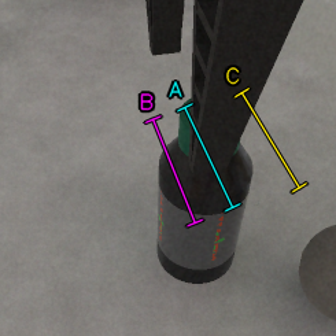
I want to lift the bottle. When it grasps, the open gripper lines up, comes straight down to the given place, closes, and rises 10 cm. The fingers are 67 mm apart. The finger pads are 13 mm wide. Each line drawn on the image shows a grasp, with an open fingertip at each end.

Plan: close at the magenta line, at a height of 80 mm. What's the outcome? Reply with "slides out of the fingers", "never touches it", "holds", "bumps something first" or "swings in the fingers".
slides out of the fingers
